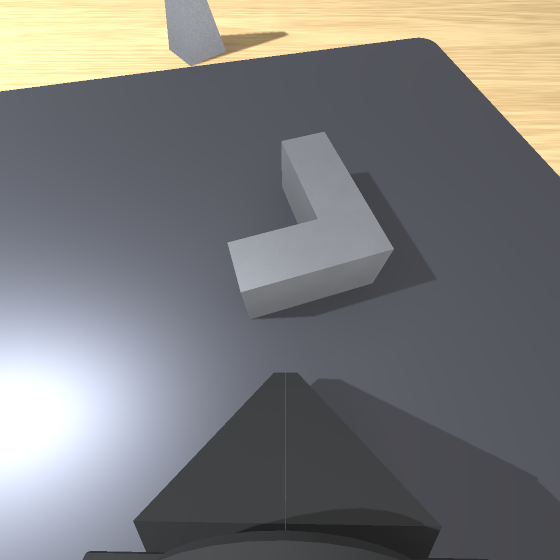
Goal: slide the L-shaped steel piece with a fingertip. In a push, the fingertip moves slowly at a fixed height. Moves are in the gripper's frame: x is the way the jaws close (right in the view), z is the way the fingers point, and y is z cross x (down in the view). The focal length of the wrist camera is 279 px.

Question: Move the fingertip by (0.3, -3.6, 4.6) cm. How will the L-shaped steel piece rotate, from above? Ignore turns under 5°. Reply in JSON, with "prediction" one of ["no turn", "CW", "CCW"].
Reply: {"prediction": "CW"}
